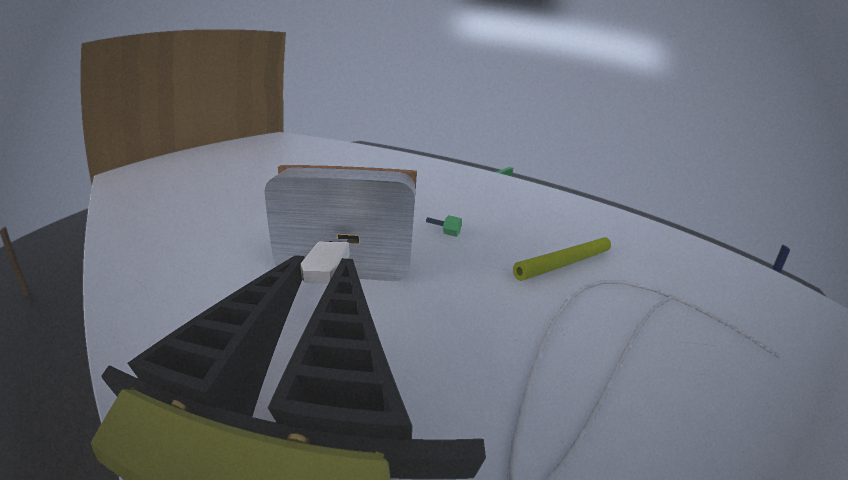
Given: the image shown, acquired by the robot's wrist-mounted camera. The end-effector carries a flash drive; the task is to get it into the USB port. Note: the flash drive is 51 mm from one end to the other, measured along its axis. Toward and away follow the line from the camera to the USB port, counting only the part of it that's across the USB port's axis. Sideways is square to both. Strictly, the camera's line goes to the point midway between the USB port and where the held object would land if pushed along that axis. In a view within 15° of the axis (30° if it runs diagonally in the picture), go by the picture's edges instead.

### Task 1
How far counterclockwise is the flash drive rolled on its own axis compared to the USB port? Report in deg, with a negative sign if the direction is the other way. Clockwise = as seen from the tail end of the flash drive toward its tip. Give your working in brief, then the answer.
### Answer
Across its tip, its midline runs from (326, 242) to (347, 242)
Matched to the USB port, that would run from (326, 242) to (347, 243)
So it's rolled about 2° counterclockwise
Answer: 2
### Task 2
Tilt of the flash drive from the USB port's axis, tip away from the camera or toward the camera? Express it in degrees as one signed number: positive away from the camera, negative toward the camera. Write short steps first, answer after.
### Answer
Tip at (337, 242)
50 mm back along its center line: (317, 276)
If it were straight, that would be at (311, 295)
The difference has a component of 18.2 px toward the camera
At about 1.83 px/mm, that's 18.2 / 1.83 = 9.9 mm
Its tail end leans asin(9.9 / 50) = 11° that way, so its tip points away from the camera
Answer: 11
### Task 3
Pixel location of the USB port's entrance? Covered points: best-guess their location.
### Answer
(348, 239)
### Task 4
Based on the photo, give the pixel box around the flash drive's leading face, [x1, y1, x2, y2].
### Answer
[326, 238, 347, 246]
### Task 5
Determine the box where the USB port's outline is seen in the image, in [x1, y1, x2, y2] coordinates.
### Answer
[337, 234, 358, 243]
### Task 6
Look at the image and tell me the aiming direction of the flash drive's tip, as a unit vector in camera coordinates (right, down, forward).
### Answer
[-0.09, -0.27, 0.96]
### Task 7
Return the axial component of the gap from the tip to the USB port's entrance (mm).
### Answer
8.2
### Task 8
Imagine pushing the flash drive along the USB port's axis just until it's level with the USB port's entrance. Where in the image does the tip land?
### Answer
(340, 236)
